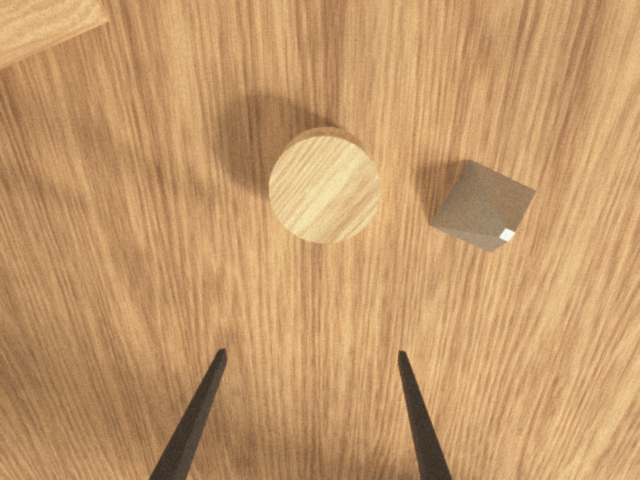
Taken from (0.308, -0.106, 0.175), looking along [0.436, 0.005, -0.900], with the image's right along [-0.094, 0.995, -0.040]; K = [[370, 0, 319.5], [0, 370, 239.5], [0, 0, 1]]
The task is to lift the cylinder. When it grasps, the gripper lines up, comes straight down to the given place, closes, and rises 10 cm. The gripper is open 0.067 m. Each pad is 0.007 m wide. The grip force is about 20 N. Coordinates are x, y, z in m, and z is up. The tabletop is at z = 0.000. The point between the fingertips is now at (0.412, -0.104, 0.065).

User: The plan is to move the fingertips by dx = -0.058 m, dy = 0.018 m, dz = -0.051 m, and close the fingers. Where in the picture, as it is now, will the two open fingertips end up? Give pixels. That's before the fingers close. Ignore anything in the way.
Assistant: (294, 180) and (444, 178)

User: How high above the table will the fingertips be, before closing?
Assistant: 0.014 m

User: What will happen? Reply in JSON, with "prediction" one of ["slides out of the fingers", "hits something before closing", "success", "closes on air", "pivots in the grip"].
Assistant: {"prediction": "hits something before closing"}
